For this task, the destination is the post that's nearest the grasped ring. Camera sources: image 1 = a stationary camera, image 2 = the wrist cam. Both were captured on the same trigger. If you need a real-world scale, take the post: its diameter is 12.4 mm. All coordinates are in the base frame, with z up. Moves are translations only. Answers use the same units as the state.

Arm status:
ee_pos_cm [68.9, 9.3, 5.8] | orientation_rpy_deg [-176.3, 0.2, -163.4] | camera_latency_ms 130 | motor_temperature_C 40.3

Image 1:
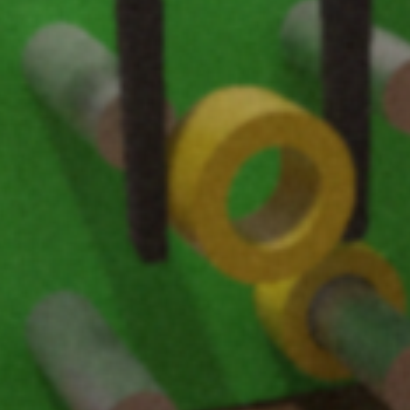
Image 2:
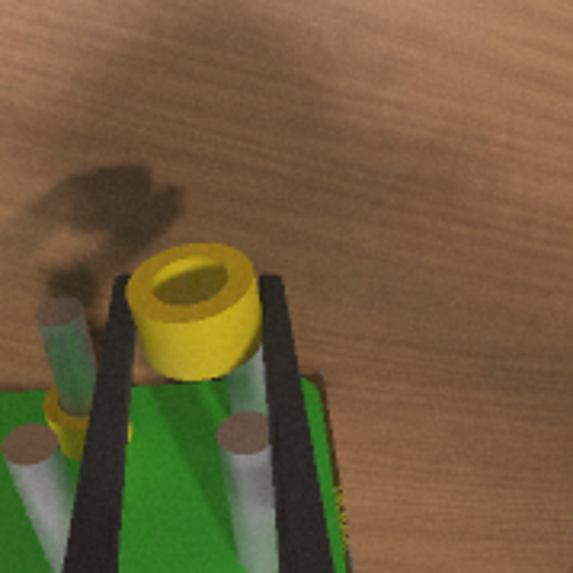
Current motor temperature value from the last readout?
40.3 C
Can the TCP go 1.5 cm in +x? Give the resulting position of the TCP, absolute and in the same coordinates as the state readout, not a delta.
[70.4, 9.3, 5.8]
